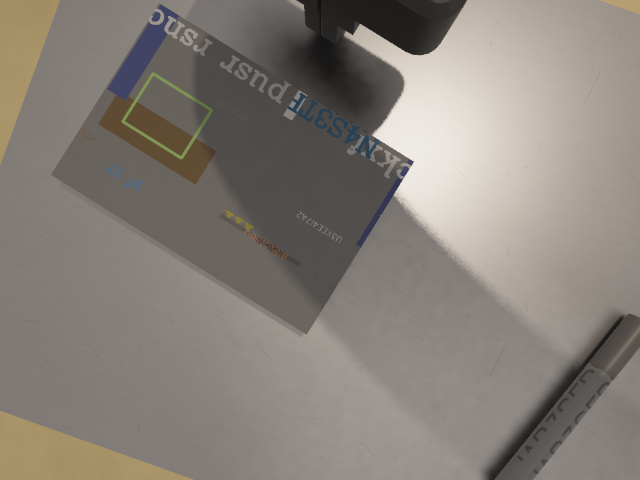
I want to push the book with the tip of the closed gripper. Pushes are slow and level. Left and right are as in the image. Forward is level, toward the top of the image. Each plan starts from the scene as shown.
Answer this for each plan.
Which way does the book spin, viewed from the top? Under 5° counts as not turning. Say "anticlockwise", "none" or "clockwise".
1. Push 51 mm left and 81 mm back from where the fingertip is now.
none
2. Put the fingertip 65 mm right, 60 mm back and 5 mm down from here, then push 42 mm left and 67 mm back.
clockwise
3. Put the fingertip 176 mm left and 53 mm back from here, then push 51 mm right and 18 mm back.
none
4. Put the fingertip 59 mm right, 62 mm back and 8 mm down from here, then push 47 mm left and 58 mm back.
clockwise
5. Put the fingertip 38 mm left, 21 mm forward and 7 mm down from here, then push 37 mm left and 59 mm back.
anticlockwise
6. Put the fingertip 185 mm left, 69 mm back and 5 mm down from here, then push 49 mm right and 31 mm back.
anticlockwise
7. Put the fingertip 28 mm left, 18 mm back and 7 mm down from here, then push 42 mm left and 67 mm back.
anticlockwise
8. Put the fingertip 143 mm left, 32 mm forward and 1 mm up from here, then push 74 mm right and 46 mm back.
clockwise
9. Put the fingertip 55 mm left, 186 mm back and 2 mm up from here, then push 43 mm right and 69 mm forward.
anticlockwise
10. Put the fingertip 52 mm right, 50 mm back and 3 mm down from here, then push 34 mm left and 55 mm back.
clockwise
